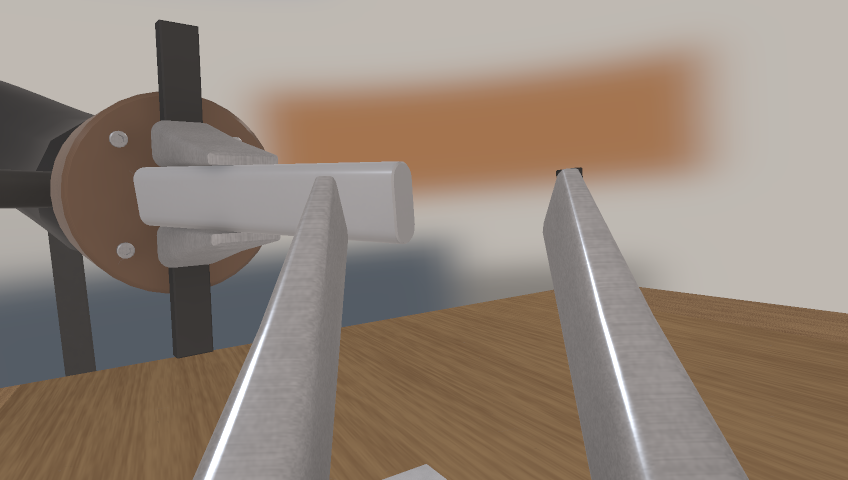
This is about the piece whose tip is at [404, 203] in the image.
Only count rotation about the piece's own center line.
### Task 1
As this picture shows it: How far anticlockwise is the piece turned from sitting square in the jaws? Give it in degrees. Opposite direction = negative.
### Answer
6.9

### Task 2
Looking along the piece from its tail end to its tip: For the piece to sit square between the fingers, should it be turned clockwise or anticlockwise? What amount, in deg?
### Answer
6.9° anticlockwise
